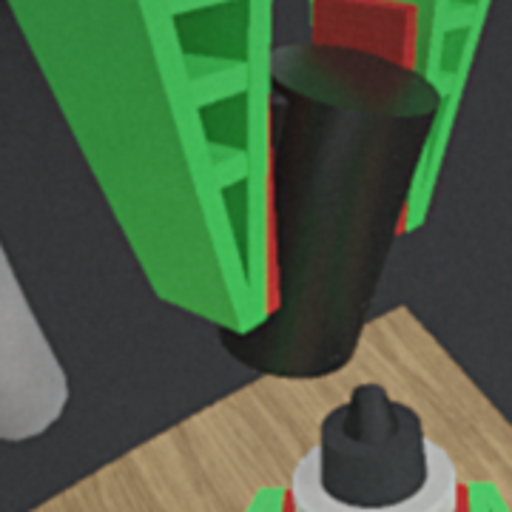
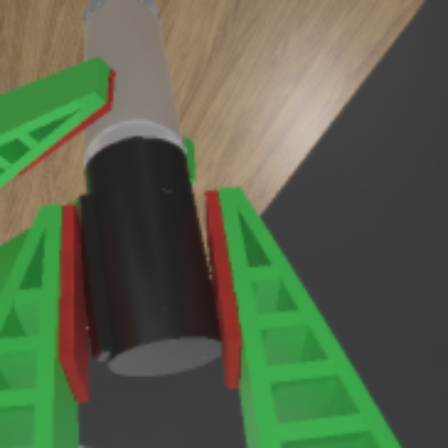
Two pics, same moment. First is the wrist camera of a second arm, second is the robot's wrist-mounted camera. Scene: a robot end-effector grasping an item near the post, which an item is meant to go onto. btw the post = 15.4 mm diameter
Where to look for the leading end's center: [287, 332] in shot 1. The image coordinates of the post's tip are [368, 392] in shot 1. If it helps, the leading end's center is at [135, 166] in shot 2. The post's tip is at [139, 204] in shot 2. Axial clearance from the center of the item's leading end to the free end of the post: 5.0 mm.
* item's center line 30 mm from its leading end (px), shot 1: [336, 138]
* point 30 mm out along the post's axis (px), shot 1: [356, 172]
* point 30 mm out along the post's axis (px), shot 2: [151, 314]
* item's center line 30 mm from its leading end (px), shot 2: [159, 313]
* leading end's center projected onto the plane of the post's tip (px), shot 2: [133, 150]
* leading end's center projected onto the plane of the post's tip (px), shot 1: [290, 363]
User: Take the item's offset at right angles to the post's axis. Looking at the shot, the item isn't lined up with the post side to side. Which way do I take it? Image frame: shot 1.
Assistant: Right
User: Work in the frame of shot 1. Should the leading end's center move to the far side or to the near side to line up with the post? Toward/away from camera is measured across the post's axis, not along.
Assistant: near side
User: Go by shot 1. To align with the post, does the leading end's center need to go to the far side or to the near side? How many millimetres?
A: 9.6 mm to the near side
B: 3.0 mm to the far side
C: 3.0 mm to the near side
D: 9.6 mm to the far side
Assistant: A
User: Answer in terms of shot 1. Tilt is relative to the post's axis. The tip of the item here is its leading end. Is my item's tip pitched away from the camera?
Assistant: Yes.
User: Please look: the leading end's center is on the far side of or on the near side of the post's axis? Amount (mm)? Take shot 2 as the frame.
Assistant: near side, 13.9 mm
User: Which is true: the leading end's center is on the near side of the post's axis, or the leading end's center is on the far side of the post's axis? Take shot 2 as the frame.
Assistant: near side
